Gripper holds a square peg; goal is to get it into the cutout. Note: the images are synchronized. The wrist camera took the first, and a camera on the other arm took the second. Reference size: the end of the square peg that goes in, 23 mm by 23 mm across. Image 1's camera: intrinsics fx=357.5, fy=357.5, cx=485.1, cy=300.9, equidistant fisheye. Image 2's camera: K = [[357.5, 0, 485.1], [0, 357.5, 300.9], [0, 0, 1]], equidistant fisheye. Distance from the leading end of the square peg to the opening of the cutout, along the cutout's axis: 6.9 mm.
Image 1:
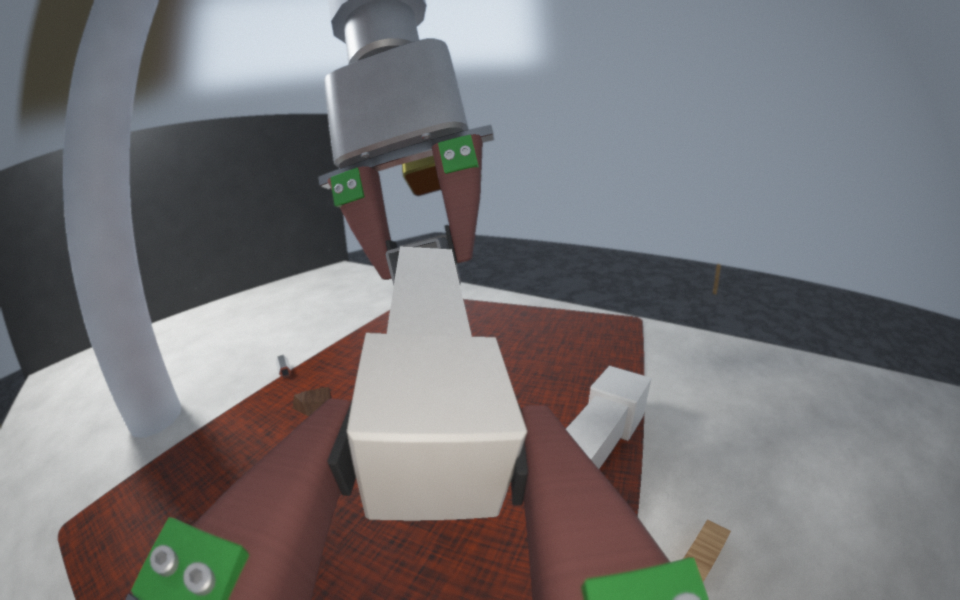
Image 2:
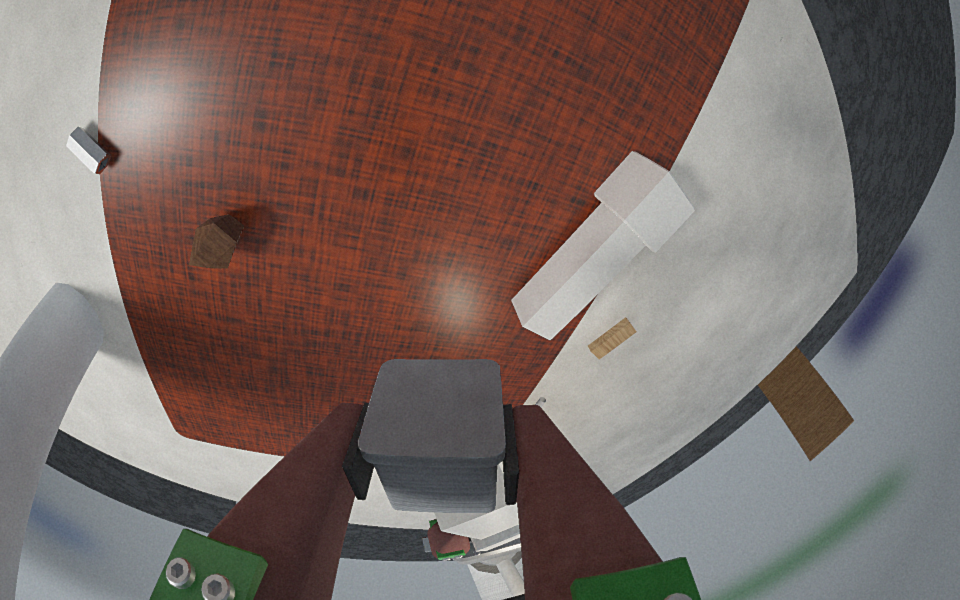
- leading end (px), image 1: (424, 271)
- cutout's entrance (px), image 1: (417, 272)
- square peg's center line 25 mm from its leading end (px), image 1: (424, 296)
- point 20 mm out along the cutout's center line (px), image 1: (406, 277)
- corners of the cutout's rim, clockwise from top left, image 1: (388, 253), (436, 241), (448, 291), (400, 302)
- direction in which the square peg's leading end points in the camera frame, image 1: [-0.16, -0.47, 0.87]
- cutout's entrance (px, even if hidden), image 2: (445, 469)
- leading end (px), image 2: (463, 482)
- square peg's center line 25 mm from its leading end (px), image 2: (477, 494)
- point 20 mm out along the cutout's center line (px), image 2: (450, 502)
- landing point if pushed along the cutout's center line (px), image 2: (462, 469)
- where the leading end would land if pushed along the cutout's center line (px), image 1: (427, 270)
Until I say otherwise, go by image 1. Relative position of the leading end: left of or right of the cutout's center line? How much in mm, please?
right, 4.8 mm
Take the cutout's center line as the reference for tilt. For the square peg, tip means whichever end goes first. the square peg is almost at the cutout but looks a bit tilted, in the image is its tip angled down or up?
its tip is angled up.
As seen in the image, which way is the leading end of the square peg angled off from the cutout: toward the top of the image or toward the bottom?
top
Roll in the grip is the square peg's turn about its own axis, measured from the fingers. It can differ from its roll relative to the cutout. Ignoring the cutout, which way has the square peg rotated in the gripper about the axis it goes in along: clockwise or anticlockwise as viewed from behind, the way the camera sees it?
clockwise
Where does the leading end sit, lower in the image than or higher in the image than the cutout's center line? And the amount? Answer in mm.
higher, 1.0 mm
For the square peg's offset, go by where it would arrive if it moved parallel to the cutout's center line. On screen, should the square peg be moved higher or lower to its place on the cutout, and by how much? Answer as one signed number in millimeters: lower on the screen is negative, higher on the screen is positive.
-1.0 mm
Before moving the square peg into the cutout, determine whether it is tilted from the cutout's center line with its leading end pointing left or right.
left
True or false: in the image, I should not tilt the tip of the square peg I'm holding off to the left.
True
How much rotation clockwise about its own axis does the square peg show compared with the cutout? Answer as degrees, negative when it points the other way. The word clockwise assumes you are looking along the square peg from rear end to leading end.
19.9
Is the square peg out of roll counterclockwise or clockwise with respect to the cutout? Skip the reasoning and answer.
clockwise
